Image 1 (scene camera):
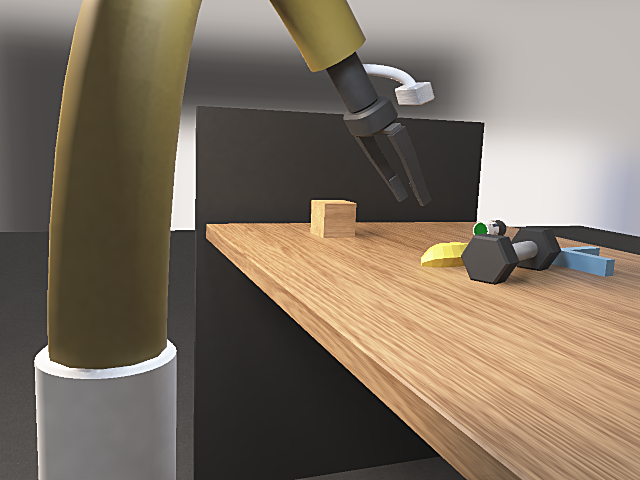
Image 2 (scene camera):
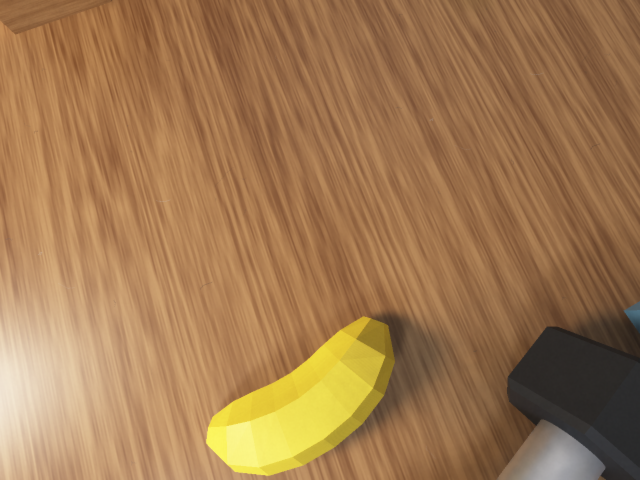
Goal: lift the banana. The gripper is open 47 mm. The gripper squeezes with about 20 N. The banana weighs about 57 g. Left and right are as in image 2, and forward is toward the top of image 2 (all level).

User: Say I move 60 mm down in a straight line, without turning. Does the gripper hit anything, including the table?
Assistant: No
